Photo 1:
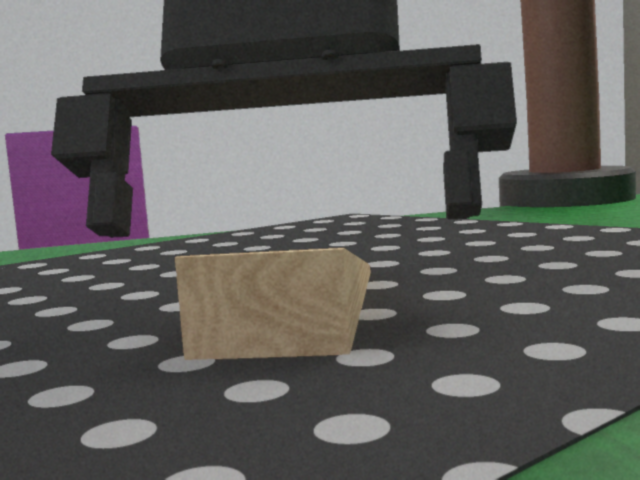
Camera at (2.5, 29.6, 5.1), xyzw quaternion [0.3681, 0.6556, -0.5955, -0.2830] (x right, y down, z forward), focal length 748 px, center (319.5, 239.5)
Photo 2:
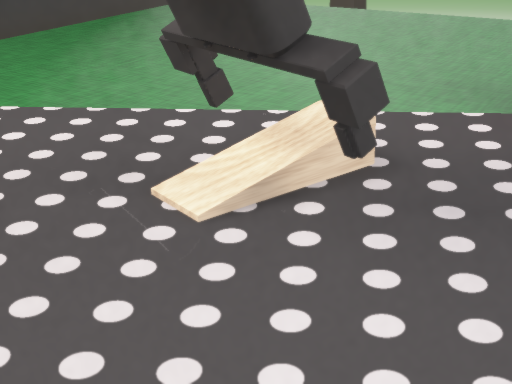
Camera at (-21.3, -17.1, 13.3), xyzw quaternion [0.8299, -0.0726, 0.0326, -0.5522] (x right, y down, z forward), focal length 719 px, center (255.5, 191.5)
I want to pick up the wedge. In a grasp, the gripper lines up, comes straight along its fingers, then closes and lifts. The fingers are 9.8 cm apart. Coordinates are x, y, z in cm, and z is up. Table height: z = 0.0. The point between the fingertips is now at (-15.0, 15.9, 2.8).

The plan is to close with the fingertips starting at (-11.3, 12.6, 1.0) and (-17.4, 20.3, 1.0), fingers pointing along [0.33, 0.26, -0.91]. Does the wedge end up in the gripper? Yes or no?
Yes
